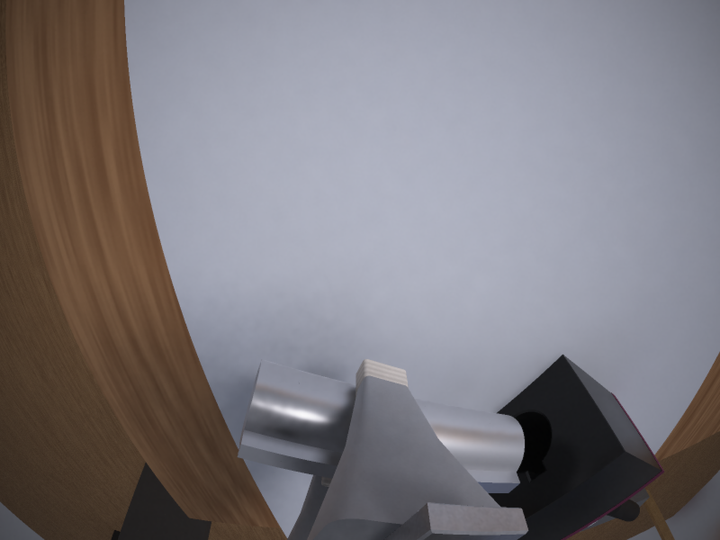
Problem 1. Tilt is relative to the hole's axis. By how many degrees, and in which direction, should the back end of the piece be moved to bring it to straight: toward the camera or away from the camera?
9°, toward the camera

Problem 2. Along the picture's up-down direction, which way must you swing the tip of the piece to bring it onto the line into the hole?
Downward

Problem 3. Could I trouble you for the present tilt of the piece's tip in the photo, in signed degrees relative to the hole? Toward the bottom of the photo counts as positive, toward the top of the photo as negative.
-11°

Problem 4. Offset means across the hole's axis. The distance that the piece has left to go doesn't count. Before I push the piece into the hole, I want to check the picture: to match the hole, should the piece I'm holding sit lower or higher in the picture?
higher

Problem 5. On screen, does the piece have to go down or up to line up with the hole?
Up

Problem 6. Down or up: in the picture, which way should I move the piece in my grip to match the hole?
up

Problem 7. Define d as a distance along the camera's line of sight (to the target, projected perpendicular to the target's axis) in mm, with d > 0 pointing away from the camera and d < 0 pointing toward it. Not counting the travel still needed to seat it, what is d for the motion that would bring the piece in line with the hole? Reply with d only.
8

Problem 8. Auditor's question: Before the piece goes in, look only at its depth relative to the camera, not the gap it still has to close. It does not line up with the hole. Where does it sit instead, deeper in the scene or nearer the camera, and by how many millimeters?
Nearer the camera, 8 mm

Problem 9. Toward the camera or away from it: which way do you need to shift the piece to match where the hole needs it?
Away
